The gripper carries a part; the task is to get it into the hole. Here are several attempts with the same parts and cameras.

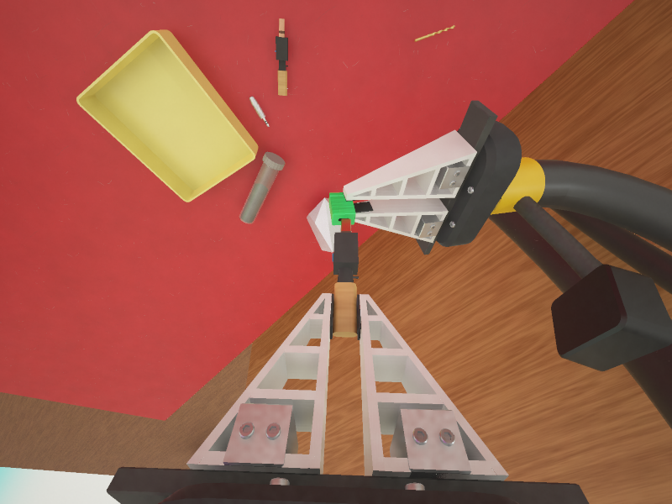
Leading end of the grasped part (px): x=346, y=219
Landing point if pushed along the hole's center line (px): x=345, y=217

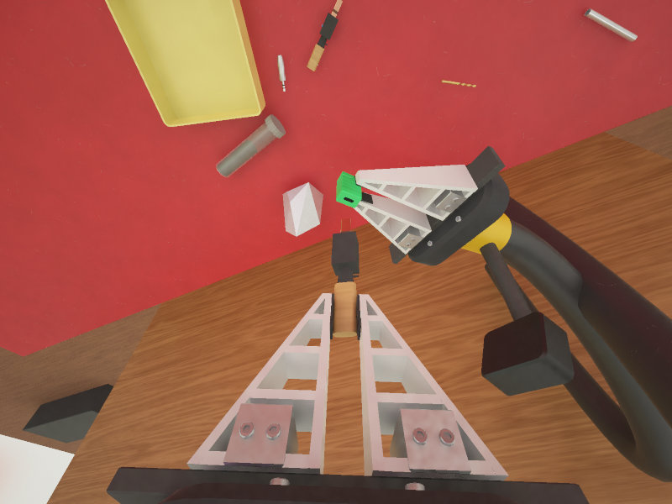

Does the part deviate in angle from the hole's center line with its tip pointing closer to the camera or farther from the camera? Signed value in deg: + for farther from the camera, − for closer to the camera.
0
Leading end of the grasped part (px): x=346, y=219
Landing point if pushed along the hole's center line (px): x=346, y=201

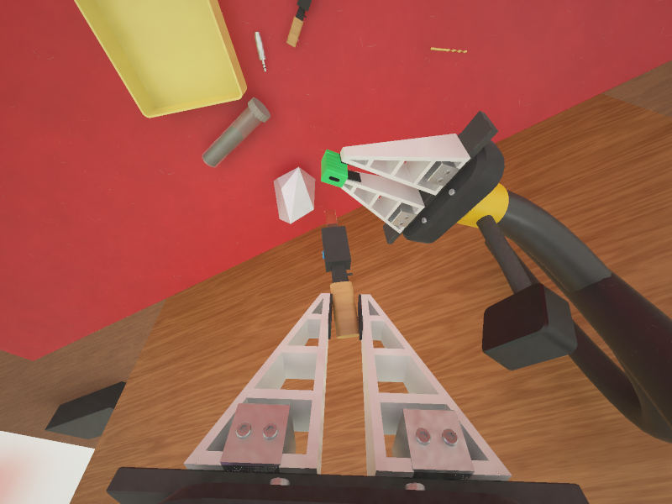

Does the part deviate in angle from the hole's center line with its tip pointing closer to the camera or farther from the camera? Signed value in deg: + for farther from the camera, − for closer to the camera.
-6
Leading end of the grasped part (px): x=329, y=210
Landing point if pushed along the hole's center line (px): x=329, y=187

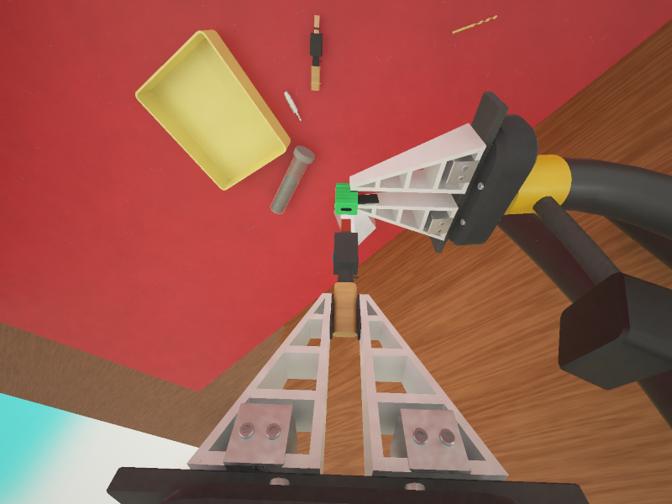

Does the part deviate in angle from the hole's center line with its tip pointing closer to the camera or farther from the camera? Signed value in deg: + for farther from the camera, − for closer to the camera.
0
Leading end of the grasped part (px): x=346, y=219
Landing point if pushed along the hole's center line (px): x=346, y=209

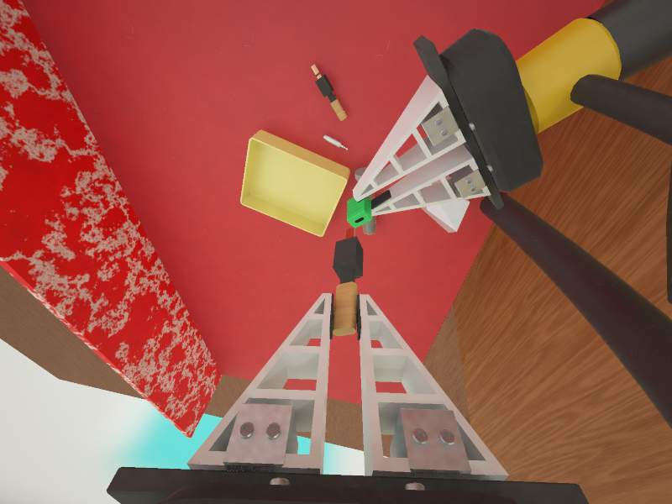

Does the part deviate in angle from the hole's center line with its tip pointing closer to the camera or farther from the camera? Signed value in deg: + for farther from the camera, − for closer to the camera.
+7
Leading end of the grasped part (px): x=350, y=229
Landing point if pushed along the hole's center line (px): x=350, y=216

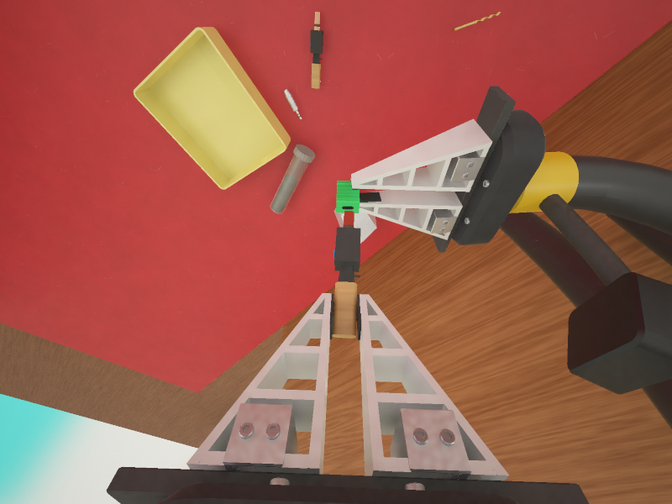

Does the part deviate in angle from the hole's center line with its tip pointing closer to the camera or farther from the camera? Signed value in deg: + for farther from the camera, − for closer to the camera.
-7
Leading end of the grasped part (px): x=349, y=211
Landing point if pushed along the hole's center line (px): x=349, y=203

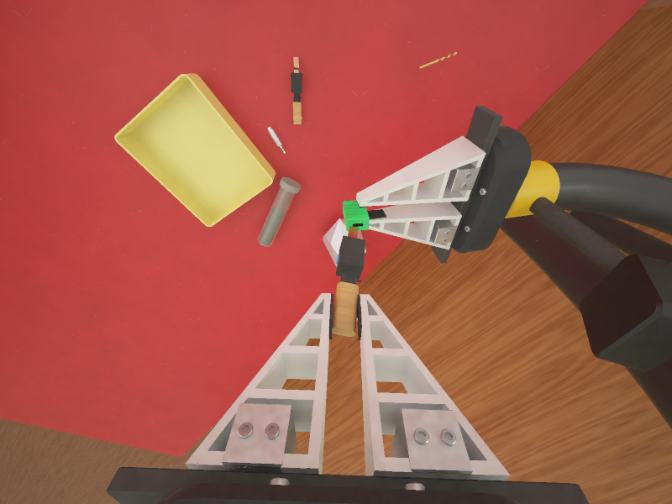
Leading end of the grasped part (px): x=353, y=227
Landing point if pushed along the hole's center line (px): x=353, y=225

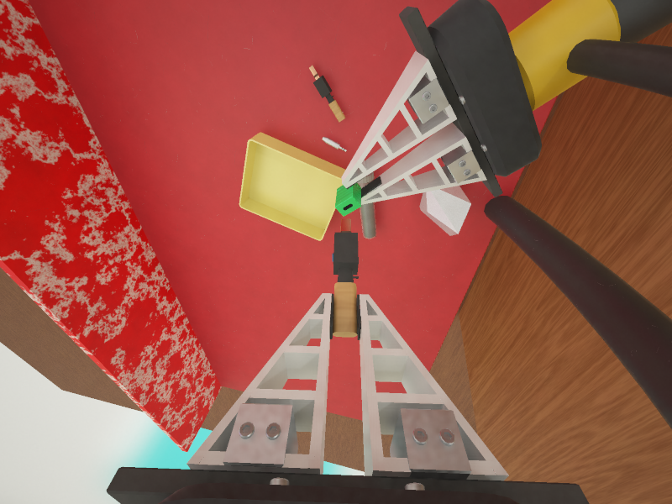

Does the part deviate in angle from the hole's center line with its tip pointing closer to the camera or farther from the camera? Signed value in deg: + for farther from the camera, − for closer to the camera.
-4
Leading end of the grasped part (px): x=346, y=219
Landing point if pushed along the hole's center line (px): x=346, y=208
